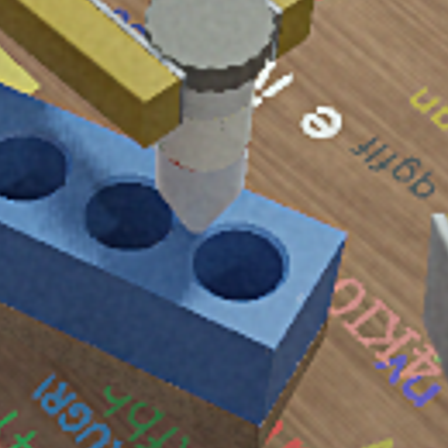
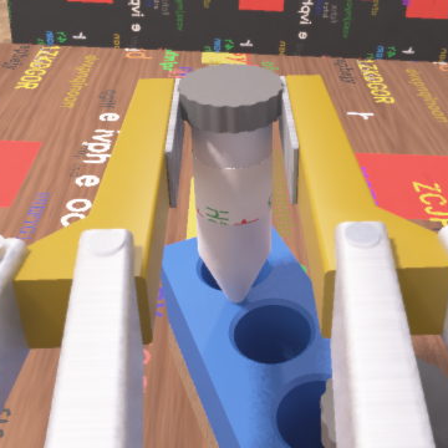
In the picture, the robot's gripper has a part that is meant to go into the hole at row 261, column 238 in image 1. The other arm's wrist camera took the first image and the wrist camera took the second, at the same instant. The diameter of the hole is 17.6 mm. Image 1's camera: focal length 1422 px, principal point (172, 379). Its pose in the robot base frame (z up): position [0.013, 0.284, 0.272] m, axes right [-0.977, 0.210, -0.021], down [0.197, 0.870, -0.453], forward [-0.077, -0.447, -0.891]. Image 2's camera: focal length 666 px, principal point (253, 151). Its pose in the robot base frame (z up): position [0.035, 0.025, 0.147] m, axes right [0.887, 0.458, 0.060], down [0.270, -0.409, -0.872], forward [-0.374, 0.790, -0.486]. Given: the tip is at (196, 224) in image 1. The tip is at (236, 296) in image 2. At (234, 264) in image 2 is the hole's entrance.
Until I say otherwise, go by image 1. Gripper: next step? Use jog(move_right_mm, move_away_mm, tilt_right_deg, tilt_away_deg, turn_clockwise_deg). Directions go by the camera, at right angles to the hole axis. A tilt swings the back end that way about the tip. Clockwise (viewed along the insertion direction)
jog(8.9, -7.8, 1, 4, 0)
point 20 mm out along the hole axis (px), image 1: (248, 192)
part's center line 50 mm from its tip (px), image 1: (208, 44)
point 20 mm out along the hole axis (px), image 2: (227, 201)
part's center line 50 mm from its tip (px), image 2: (231, 109)
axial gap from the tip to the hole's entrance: 0.3 mm
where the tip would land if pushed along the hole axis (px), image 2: (236, 297)
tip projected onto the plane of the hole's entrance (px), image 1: (196, 225)
